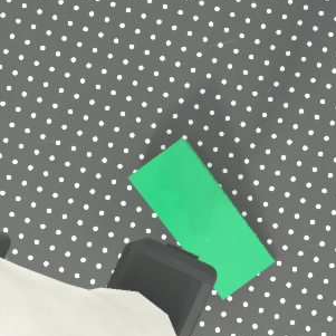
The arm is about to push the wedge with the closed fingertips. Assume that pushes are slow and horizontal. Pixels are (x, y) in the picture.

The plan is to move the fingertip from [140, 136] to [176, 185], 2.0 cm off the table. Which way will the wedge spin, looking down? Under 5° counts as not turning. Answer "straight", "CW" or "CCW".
straight
